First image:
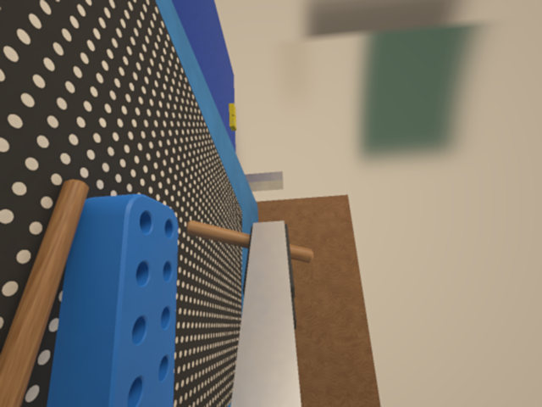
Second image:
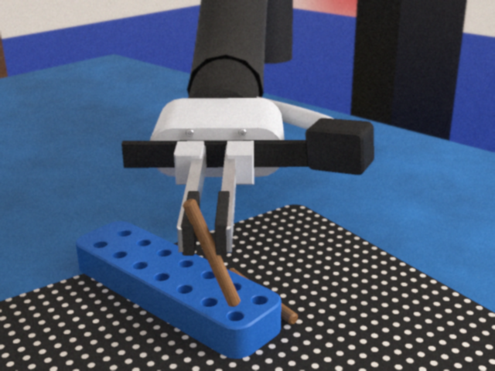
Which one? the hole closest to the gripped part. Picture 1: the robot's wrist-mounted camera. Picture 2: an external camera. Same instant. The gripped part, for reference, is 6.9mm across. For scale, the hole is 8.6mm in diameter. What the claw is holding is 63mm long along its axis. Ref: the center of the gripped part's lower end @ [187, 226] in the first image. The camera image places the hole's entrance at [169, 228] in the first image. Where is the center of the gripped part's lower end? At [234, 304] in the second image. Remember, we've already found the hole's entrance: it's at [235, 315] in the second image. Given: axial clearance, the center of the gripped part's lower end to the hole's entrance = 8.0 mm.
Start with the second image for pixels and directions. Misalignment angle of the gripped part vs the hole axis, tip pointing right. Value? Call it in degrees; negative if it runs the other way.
20
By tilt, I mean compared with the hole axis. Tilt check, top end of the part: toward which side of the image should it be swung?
Right
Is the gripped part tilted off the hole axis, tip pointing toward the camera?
yes
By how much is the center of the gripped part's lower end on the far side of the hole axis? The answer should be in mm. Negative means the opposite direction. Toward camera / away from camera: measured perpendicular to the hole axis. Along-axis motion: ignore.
-1
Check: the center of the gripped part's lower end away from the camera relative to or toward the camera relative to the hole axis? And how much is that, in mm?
toward, 1 mm
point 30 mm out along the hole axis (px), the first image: [232, 224]
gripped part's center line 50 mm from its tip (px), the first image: [287, 251]
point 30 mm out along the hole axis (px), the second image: [234, 266]
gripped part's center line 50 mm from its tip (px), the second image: [198, 223]
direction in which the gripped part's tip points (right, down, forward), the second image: [0.35, 0.86, 0.36]
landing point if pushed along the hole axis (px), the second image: [235, 316]
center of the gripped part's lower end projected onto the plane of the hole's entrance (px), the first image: [170, 227]
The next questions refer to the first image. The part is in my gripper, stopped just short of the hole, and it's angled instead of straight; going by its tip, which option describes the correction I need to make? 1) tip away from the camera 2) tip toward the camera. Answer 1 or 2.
1
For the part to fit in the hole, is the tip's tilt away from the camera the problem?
No
